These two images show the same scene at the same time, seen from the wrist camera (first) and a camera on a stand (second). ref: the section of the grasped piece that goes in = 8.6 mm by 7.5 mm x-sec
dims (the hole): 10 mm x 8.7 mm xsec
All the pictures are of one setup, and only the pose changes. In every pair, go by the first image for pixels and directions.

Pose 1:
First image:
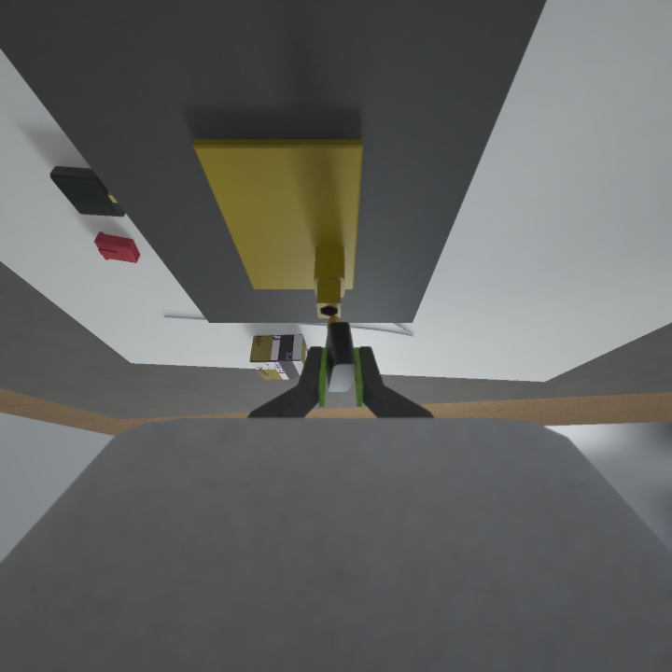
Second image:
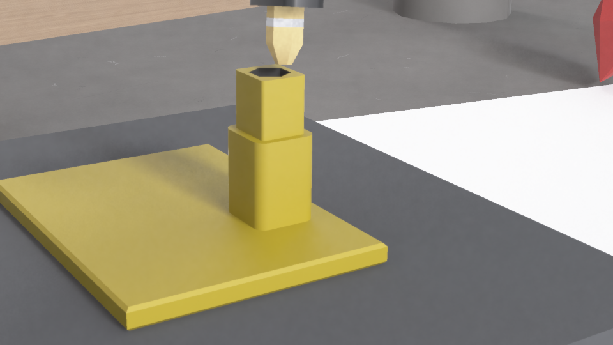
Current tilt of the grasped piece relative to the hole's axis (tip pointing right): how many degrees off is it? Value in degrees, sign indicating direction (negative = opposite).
-6
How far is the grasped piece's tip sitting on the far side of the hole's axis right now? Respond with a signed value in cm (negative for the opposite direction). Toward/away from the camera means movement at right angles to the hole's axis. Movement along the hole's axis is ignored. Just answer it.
0.2
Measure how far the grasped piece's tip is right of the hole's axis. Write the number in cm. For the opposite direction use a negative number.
0.2
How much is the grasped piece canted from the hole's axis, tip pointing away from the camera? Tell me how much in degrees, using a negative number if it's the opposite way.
8
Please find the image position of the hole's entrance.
(329, 311)
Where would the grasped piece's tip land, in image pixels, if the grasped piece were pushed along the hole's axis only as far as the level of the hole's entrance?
(333, 313)

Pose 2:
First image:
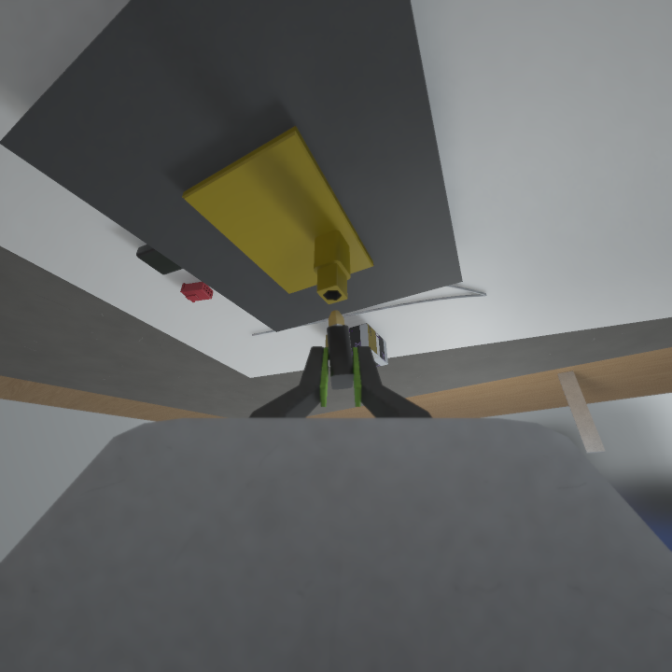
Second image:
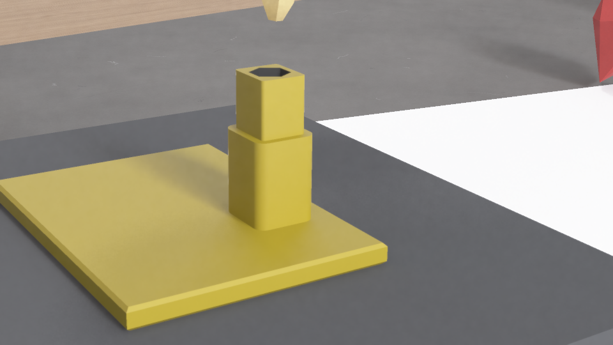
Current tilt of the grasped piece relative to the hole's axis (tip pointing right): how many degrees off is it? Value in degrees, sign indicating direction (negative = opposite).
-5
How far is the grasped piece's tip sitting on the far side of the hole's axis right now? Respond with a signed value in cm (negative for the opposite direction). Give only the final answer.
-0.3
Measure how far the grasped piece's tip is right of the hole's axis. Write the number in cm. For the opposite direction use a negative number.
0.1
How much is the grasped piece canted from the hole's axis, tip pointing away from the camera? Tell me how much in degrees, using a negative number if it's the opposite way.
-3
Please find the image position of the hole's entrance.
(332, 295)
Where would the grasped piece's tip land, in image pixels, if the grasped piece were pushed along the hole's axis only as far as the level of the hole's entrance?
(335, 292)

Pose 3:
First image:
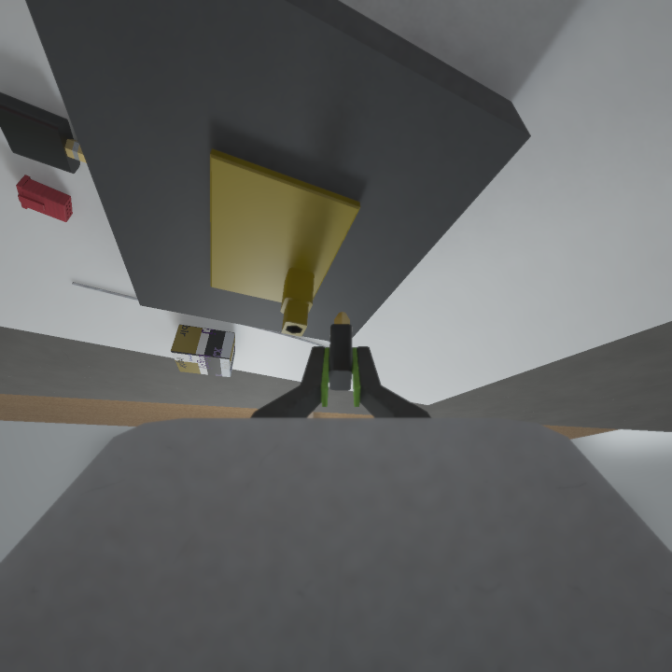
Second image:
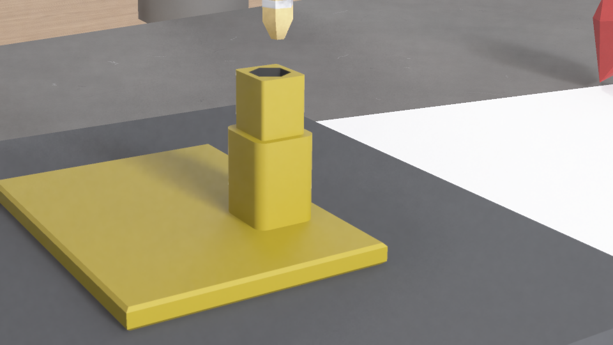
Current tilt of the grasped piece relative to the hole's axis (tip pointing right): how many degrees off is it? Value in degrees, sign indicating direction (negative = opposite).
1
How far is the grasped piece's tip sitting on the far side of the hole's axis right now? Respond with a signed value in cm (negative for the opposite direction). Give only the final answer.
-2.0
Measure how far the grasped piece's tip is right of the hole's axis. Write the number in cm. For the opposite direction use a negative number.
2.4
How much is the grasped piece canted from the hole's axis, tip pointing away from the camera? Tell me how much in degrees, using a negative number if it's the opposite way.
0
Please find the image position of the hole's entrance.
(294, 329)
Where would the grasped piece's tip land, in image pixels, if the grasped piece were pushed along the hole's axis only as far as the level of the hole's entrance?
(342, 311)

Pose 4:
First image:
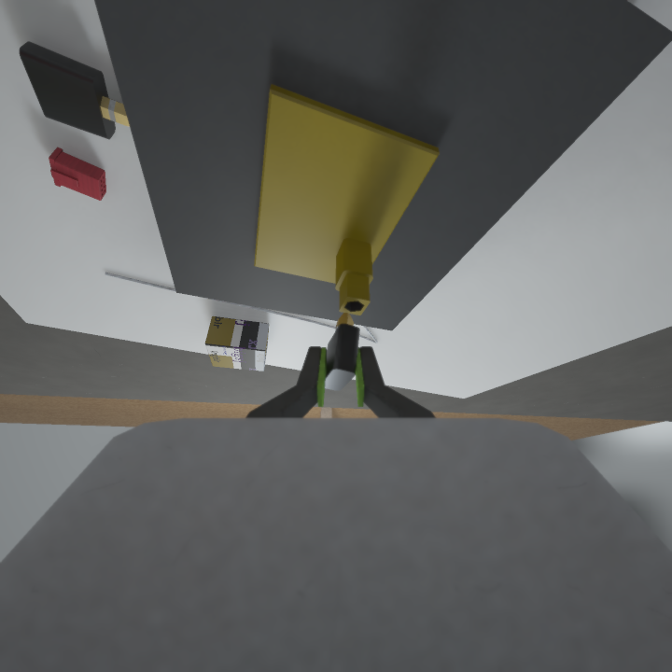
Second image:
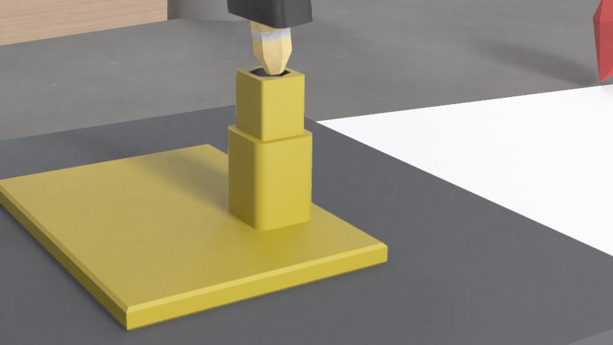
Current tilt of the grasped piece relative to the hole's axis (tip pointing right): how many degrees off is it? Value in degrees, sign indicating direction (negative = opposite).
7
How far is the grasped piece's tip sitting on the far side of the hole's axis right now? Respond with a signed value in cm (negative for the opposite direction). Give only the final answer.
0.5
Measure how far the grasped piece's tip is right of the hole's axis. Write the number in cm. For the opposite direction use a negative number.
-0.4
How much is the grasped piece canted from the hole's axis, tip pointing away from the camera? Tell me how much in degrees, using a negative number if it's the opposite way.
2
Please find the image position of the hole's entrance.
(354, 306)
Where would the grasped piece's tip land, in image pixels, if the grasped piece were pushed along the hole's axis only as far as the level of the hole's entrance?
(346, 312)

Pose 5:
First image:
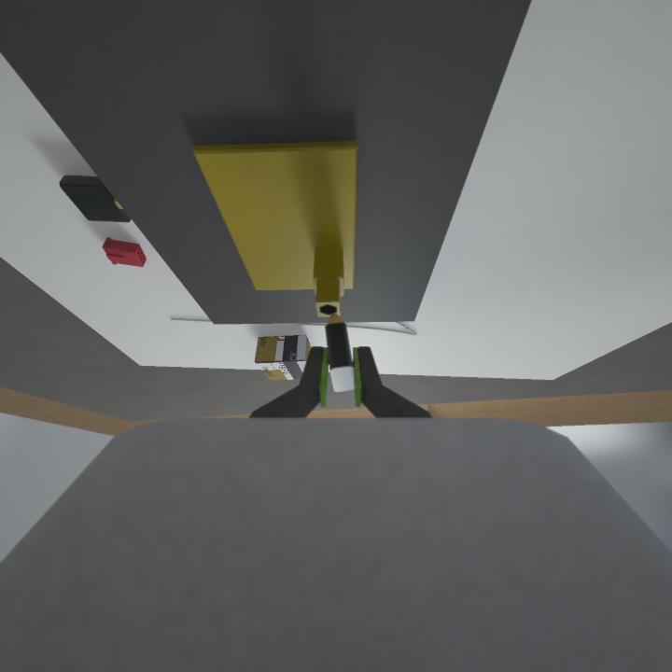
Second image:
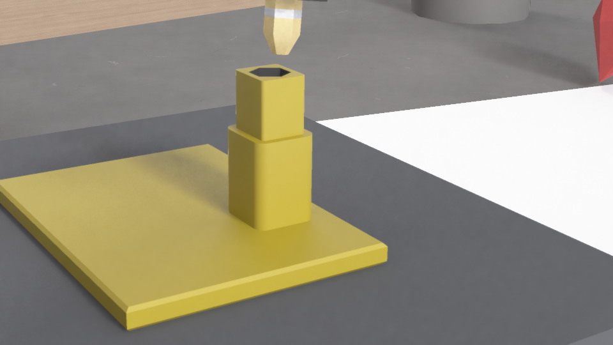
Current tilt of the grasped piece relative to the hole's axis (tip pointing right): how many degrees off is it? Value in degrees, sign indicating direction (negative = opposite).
-7
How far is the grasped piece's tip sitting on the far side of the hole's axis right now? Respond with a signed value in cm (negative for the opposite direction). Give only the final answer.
-0.1
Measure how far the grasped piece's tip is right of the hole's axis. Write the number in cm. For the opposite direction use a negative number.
0.3
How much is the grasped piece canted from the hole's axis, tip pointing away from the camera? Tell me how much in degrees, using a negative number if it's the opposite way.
5
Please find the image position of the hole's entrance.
(328, 309)
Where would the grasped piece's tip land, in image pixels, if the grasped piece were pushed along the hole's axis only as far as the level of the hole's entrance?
(334, 309)

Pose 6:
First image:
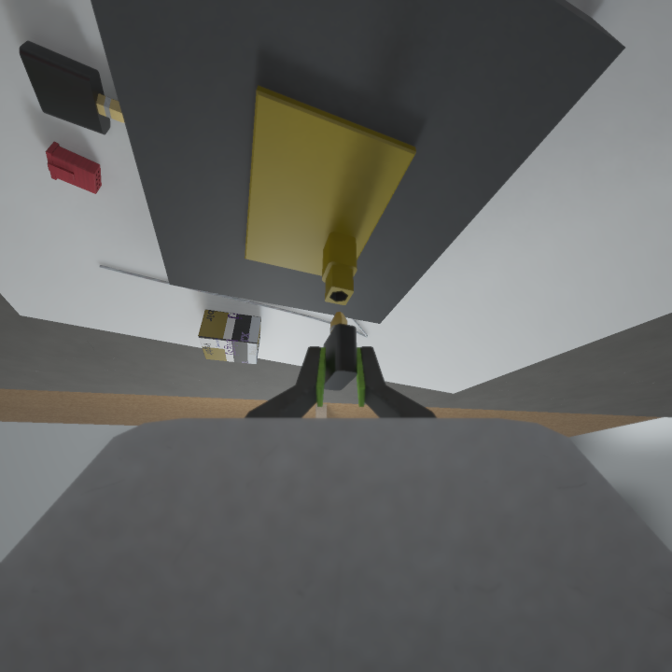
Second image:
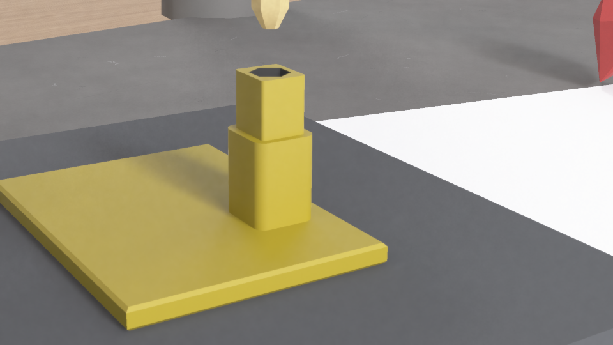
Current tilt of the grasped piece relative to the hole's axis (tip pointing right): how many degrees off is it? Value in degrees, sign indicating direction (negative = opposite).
0
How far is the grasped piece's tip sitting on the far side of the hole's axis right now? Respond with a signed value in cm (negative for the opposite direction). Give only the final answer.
0.0
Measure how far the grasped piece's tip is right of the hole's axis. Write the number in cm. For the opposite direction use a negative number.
0.0
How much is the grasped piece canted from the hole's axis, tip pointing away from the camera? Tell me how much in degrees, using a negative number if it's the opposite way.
0
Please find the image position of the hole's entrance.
(338, 296)
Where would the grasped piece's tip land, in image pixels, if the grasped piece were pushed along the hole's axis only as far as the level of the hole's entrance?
(339, 296)
